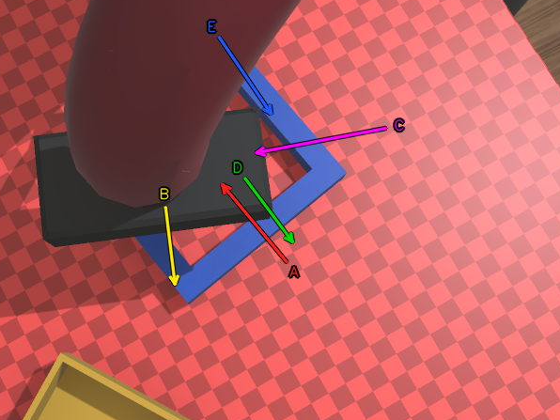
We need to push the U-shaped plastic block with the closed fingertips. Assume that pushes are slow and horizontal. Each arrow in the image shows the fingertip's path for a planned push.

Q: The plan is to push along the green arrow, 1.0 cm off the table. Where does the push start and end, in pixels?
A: From (245, 178) to (292, 241)

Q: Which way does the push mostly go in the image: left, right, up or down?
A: down

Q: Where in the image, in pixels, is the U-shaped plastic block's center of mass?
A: (232, 196)

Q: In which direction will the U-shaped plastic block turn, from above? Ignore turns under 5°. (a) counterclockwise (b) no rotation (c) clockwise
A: c
